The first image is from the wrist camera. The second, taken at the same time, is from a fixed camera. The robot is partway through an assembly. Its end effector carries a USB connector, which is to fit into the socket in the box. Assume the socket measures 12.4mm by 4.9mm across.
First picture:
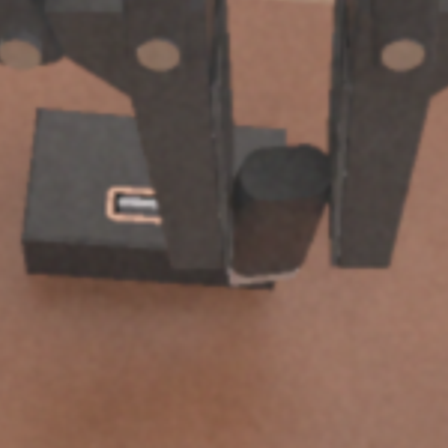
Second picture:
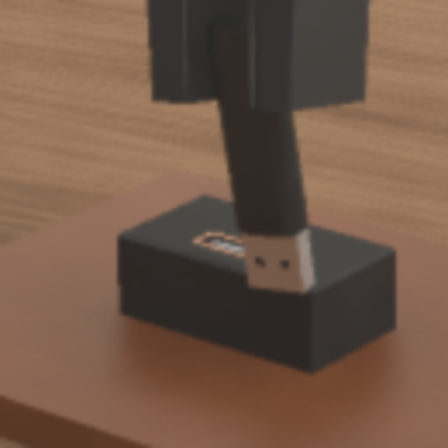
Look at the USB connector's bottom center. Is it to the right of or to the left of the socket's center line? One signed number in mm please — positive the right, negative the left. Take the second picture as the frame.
10
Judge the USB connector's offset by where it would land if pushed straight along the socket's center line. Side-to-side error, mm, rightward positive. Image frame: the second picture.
10 mm
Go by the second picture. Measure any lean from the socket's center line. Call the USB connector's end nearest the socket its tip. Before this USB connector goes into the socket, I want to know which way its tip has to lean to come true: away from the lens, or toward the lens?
Toward the lens
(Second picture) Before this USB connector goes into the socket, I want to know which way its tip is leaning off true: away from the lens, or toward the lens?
Away from the lens
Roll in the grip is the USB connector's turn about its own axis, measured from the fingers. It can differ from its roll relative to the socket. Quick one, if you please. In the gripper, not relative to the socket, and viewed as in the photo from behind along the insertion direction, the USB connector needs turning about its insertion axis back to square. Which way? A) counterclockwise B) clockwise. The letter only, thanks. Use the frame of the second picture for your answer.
B
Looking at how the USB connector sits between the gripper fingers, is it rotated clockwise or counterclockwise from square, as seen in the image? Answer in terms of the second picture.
Counterclockwise
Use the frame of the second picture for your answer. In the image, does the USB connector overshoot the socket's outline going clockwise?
No.
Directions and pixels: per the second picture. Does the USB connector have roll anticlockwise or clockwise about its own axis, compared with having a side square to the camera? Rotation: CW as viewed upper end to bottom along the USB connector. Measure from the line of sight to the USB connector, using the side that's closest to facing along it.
clockwise
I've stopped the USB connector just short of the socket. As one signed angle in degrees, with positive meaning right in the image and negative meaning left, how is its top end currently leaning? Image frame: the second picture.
-8°
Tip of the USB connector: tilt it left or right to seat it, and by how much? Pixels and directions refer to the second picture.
Left by 8°
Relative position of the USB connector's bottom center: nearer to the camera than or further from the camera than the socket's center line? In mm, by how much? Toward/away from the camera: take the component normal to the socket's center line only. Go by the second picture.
nearer, 22 mm
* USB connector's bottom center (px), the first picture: [261, 270]
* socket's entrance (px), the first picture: [146, 205]
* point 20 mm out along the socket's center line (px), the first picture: [150, 154]
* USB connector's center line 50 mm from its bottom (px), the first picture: [284, 179]
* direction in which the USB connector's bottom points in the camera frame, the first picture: [-0.08, 0.28, 0.96]
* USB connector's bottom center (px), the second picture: [282, 285]
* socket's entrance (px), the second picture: [229, 244]
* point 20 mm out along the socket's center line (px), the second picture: [228, 147]
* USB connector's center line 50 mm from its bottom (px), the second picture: [244, 36]
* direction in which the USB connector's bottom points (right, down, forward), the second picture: [0.13, 0.86, 0.49]
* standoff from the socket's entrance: 1 mm
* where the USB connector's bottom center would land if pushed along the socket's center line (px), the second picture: [282, 289]
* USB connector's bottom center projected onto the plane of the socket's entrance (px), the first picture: [261, 271]
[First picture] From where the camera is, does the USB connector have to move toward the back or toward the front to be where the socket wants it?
back
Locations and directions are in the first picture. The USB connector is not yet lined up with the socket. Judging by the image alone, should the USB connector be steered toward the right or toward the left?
Toward the left
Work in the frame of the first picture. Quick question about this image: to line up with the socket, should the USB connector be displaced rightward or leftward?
It should be displaced leftward.
